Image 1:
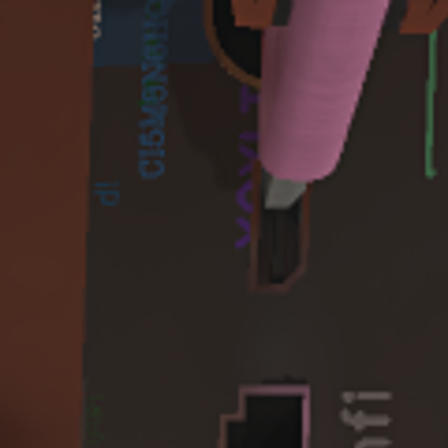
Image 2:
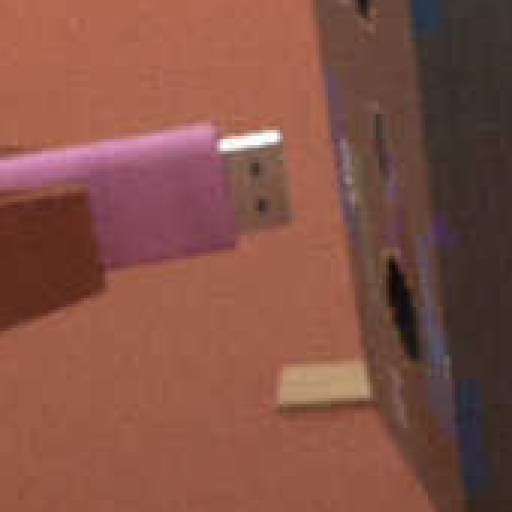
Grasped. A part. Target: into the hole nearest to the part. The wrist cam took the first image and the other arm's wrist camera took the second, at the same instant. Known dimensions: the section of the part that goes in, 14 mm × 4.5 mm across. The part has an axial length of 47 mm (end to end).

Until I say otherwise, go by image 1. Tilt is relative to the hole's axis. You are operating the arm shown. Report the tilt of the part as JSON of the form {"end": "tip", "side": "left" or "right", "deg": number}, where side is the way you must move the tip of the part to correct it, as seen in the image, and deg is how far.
{"end": "tip", "side": "right", "deg": 6}
